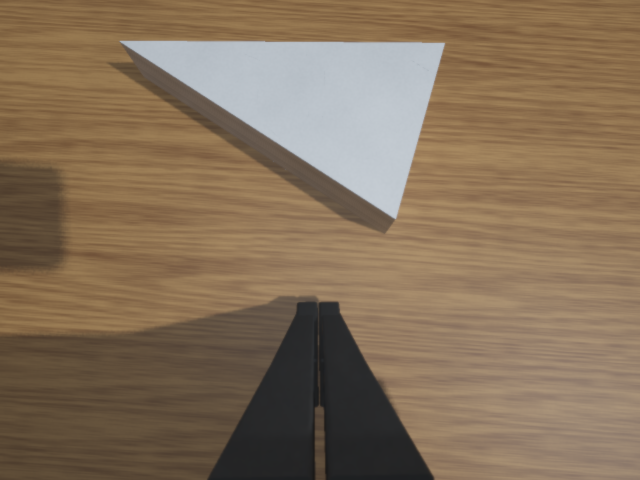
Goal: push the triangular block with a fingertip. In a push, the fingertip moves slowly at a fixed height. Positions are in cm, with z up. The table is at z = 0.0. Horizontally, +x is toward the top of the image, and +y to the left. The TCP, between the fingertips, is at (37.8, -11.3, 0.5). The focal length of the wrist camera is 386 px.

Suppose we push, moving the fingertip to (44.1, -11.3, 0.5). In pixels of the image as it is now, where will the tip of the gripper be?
(318, 139)

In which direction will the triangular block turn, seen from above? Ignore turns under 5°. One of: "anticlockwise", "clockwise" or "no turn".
anticlockwise
